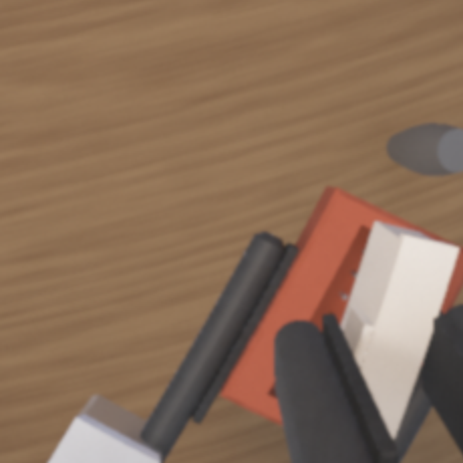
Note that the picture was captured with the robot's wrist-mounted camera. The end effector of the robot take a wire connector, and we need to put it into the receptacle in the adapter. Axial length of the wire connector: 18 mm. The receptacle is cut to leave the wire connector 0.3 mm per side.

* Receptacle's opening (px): (334,320)
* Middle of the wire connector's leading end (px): (362,331)
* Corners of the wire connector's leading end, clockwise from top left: (374,220), (418,231), (349,435), (305,425)
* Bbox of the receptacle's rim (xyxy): [266, 224, 399, 412]
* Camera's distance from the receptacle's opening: 15.0 cm
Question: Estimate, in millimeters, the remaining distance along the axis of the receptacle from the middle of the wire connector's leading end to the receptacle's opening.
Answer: Hard to tell when looking along the axis: roughly 13 to 29 mm. A side view would settle it.
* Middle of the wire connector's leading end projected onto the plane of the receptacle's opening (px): (346,310)
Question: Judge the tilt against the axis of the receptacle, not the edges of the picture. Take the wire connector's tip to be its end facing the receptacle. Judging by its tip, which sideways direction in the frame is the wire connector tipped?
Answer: Left
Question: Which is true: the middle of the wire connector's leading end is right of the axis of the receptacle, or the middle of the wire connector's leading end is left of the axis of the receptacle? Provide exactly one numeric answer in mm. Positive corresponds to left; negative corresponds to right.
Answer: -2.0
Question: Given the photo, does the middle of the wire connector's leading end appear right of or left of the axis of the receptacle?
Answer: Right
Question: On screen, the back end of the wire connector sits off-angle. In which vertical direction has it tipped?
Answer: Down
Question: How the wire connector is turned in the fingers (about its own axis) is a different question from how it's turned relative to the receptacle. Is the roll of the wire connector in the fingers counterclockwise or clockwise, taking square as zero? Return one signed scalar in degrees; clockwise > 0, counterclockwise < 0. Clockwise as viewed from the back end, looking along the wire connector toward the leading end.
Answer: 19
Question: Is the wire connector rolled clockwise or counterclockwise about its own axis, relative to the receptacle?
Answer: Counterclockwise
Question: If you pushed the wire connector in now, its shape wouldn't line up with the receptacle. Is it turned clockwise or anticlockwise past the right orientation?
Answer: It's turned anticlockwise past it.
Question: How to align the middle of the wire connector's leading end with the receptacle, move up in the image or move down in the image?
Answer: Down
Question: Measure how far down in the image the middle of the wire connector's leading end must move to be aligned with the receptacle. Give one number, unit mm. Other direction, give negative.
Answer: 1.6
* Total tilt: 7 degrees
